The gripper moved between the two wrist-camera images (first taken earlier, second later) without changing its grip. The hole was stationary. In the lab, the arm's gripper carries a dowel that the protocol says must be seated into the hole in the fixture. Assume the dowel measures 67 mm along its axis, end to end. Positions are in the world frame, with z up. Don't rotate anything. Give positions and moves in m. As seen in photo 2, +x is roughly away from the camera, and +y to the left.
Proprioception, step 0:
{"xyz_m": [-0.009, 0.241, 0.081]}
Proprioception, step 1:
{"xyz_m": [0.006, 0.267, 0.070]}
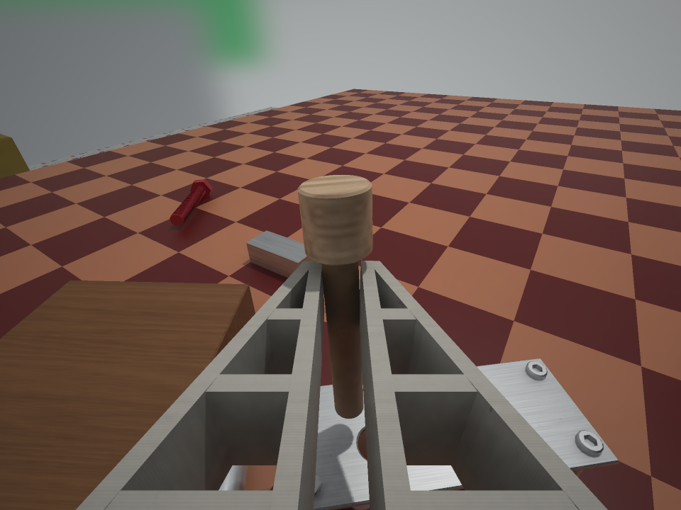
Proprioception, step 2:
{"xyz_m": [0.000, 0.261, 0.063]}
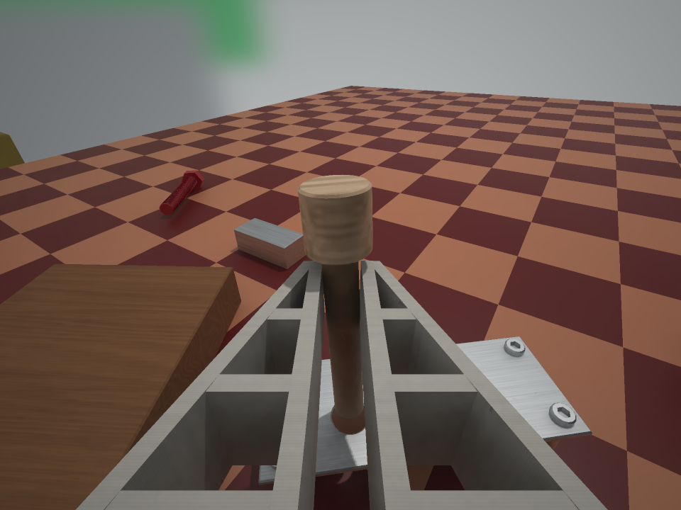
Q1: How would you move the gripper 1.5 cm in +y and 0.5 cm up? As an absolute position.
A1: [0.000, 0.276, 0.068]
